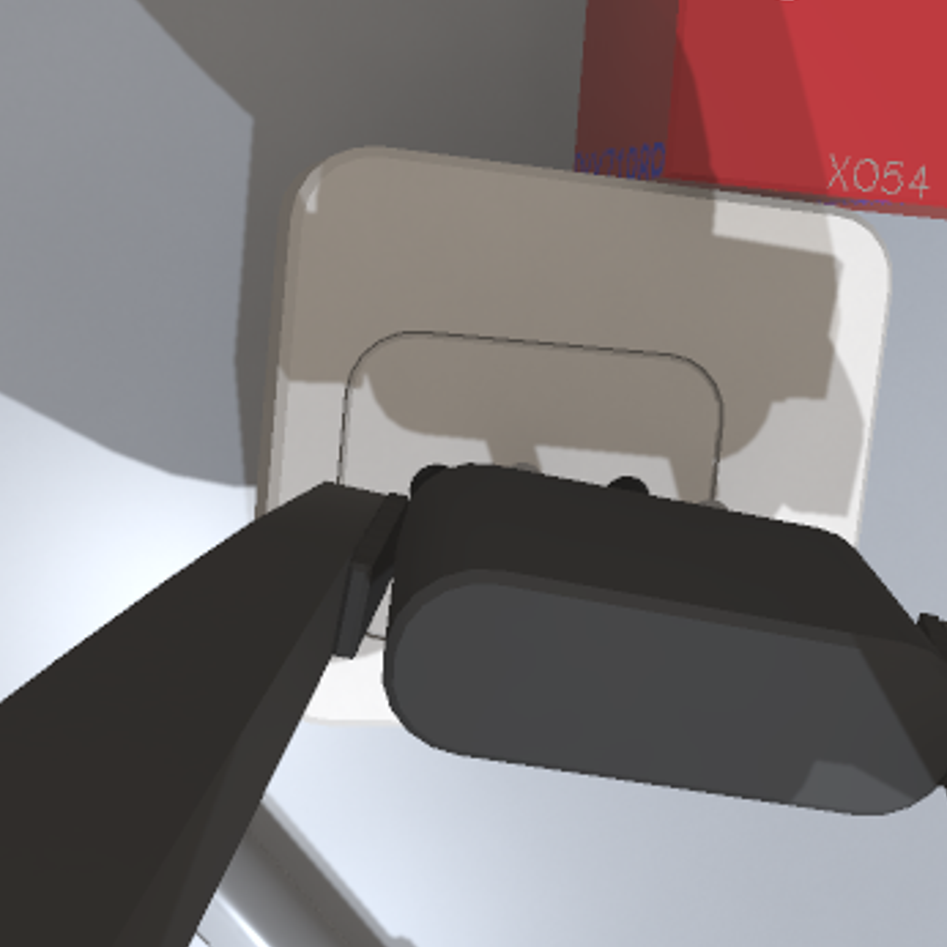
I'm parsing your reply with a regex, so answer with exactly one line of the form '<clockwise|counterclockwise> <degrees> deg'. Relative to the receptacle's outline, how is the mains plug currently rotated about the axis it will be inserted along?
clockwise 6.0 deg

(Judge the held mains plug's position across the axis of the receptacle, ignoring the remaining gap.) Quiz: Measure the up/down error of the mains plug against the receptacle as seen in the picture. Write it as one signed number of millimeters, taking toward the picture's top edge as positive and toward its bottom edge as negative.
-0.7 mm

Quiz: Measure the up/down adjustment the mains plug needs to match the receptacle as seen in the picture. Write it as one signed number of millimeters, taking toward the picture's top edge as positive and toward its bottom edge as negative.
+0.7 mm

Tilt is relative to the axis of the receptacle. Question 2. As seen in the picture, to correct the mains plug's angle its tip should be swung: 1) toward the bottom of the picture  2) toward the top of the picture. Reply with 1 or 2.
1

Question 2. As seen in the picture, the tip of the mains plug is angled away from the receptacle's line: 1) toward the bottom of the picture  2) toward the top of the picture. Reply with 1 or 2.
2

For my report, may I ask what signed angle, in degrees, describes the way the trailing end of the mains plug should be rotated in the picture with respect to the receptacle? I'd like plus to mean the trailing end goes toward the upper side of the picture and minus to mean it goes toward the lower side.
+5.5°

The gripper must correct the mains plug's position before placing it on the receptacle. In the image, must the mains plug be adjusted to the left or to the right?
To the left

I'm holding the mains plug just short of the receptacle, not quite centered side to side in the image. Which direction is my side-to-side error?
Rightward.

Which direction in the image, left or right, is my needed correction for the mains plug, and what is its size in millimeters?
Left, 8.0 mm

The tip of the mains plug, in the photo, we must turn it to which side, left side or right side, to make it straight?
left

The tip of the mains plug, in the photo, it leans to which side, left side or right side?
right
